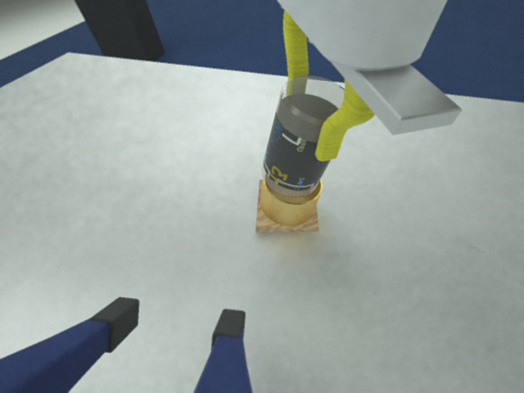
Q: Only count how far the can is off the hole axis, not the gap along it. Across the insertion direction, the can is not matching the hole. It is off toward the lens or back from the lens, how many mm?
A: Toward the lens, 4.5 mm.

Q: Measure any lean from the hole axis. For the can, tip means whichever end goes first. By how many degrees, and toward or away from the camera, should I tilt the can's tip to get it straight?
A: 4 degrees, toward the camera.

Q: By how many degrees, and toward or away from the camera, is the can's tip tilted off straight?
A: 4 degrees, away from the camera.

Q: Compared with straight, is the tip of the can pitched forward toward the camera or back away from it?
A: The tip is pitched back away from the camera.

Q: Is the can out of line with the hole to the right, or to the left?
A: left

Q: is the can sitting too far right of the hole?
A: no

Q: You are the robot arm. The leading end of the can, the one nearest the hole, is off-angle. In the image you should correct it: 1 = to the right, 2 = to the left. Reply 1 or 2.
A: 1

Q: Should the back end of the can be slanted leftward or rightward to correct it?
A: It should be slanted leftward.
